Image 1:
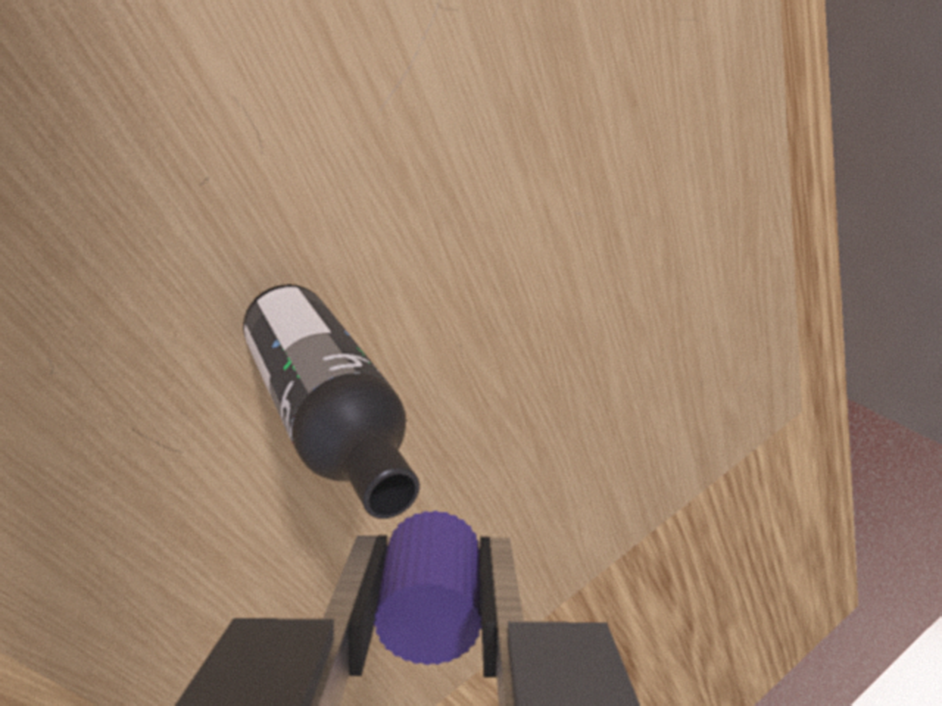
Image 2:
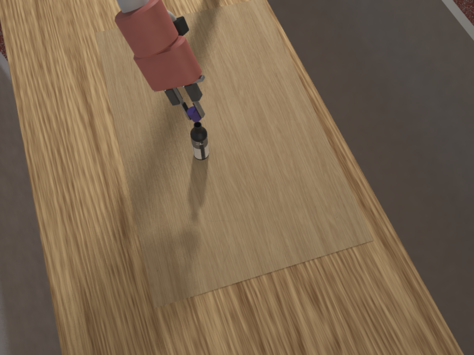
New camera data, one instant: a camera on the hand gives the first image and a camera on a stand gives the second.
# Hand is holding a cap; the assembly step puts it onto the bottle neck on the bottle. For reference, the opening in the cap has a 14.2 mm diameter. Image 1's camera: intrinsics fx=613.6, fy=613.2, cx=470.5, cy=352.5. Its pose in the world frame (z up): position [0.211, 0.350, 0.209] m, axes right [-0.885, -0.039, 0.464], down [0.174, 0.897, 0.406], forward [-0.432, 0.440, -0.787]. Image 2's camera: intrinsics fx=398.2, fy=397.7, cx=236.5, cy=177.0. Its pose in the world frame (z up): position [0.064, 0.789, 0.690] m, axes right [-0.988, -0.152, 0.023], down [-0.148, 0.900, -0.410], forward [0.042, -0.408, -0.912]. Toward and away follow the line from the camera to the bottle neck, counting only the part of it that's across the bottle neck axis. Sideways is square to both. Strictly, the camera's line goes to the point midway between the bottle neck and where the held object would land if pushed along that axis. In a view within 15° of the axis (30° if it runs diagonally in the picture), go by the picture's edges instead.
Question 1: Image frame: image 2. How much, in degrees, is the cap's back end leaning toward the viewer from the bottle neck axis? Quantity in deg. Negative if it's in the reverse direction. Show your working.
Leading end at [197, 117]
10 mm back along its center line: [194, 114]
If it were straight, that would be at [197, 114]
The difference has a component of 1.1 px away from the viewer
At about 0.51 px/mm, that's 1.1 / 0.51 = 2.2 mm
Its back end leans asin(2.2 / 10) = 13° that way, so its leading end points toward the viewer
Answer: -13

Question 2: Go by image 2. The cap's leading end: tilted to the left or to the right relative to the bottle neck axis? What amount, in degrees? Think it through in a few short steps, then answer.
Leading end at [197, 117]
10 mm back along its center line: [194, 114]
If it were straight, that would be at [197, 114]
The difference has a component of 2.6 px to the left
At about 0.61 px/mm, that's 2.6 / 0.61 = 4.3 mm
Its back end leans asin(4.3 / 10) = 25° that way, so its leading end points to the right
Answer: Right, 25°

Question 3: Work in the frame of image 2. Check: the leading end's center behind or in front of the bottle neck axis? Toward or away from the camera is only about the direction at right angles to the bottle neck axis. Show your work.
Image 2: leading end at [197, 117], bottle neck at [197, 124]
Image 1: leading end at [434, 548], bottle neck at [392, 494]
Let g be the gap along the axis, d the offset away from image 2's camera, and s the offset to the right in image 2
s ≈ 1.3 mm
In image 2 it looks 11.3 mm out along the axis: 0.53 g + 0.85 d = 11.3
In image 1 it looks 13.4 mm out along the axis: 0.69 g - 0.72 d + 0.08 s = 13.4
Solving: g = 20.1 mm, d = 0.8 mm
Answer: Behind

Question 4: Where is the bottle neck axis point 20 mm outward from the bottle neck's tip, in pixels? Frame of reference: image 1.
[429, 553]

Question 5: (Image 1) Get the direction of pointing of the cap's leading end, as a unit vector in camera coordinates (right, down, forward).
[0.00, -0.37, 0.93]

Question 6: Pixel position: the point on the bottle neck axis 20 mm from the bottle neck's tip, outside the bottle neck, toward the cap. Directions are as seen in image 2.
[196, 118]

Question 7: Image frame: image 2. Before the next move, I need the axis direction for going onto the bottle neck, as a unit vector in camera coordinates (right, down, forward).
[-0.02, 0.41, 0.91]

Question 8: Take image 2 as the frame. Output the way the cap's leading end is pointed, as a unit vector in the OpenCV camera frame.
[0.43, 0.50, 0.76]

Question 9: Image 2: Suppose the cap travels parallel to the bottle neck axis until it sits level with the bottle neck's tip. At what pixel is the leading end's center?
[198, 124]

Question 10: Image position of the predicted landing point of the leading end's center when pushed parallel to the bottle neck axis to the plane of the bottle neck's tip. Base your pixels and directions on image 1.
[396, 489]

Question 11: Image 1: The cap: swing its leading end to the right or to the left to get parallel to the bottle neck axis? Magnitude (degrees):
Left, 23°

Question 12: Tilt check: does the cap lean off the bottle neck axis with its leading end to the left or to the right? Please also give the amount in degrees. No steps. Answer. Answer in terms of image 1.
Right, 23°
